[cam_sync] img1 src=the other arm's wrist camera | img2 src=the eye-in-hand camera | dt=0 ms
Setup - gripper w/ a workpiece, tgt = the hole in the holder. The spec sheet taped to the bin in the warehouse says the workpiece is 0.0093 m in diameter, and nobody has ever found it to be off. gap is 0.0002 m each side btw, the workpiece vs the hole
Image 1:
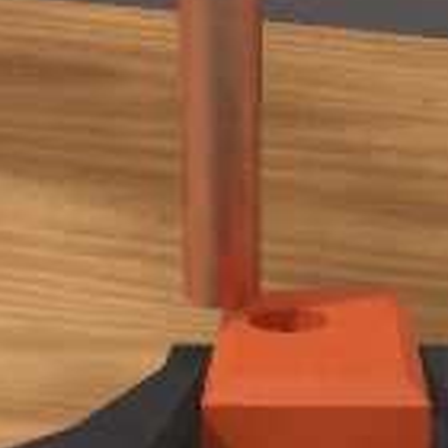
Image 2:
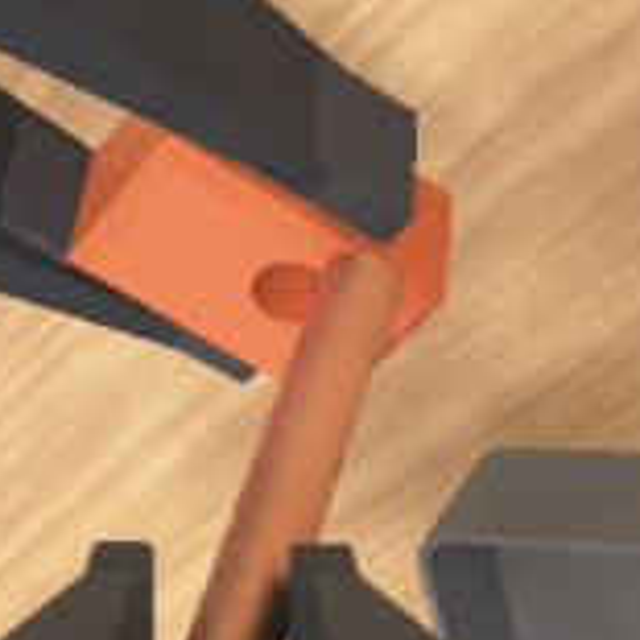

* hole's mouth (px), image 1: (289, 320)
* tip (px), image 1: (222, 295)
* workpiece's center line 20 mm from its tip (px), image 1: (221, 135)
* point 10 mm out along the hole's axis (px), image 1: (289, 238)
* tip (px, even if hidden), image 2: (360, 280)
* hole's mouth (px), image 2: (290, 293)
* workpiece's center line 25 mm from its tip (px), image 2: (312, 419)
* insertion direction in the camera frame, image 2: [0.13, -0.79, 0.60]
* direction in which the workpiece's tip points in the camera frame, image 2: [0.27, -0.73, 0.64]
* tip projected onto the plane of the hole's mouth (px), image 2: (361, 270)
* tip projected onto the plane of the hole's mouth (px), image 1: (222, 310)
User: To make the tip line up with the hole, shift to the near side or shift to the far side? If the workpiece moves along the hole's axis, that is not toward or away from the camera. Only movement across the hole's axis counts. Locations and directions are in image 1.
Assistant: near side
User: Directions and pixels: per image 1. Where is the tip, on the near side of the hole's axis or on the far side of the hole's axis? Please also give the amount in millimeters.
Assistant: 4.8 mm to the far side
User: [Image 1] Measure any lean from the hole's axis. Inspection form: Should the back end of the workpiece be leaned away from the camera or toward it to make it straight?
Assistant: The back end should be leaned 9° away from the camera.
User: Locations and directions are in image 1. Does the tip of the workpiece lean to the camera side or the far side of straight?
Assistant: It leans to the far side, by 9°.
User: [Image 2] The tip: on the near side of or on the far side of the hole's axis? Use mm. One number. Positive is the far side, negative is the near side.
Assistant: -4.9
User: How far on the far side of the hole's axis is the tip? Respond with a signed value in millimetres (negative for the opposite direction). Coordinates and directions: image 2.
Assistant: -4.9
